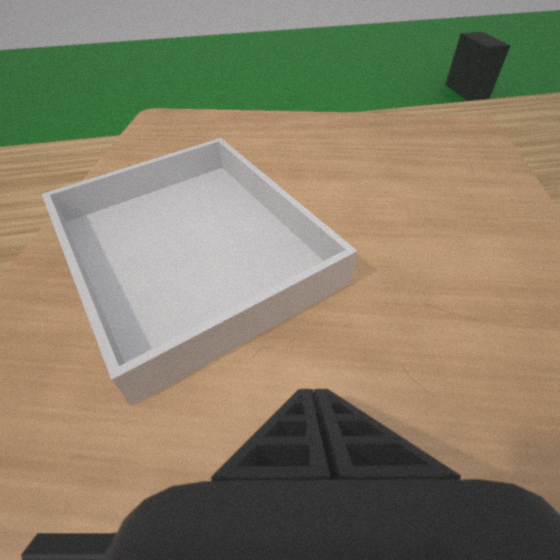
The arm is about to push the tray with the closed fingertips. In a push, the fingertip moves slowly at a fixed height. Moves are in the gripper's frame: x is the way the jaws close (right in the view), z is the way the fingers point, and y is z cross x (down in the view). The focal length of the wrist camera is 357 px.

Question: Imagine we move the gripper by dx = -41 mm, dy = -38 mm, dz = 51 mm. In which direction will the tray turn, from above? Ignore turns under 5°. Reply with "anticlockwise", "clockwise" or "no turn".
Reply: no turn

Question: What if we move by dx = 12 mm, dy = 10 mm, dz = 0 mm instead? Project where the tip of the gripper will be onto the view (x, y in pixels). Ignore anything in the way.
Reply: [344, 429]

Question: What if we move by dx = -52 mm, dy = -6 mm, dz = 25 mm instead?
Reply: [191, 364]
